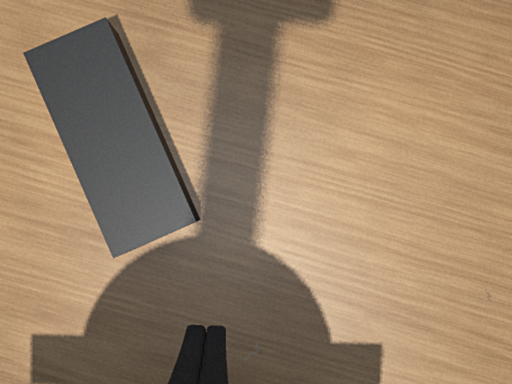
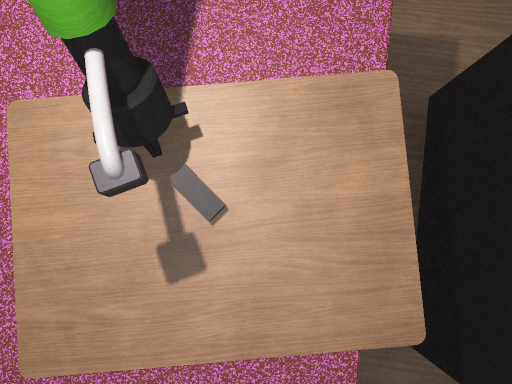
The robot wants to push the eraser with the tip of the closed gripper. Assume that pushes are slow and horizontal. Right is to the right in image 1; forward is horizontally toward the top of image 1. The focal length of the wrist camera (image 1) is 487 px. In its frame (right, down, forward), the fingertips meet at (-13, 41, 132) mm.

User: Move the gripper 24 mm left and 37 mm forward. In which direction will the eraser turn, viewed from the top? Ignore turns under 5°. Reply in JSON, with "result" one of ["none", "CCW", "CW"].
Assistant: {"result": "CW"}

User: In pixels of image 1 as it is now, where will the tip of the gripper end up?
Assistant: (120, 207)

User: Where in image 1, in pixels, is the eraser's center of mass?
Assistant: (116, 140)

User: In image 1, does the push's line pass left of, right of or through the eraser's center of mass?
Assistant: Left of it
